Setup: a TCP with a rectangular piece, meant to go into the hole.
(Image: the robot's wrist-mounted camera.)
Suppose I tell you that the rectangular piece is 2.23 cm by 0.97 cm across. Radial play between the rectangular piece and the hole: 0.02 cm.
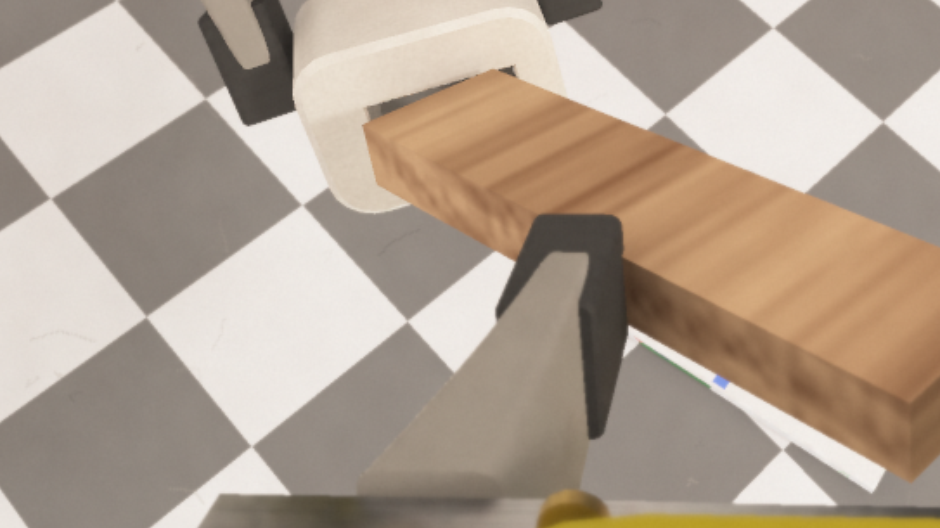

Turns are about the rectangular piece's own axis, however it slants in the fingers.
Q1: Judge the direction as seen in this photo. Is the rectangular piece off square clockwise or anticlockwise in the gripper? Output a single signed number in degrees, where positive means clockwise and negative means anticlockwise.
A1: -5

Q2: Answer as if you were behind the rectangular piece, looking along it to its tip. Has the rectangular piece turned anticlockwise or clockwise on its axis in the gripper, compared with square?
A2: Anticlockwise

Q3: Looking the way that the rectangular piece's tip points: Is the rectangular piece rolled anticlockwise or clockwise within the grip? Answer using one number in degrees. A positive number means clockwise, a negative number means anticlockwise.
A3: -5

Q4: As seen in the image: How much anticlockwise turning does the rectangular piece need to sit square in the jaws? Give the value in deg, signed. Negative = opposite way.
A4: -5
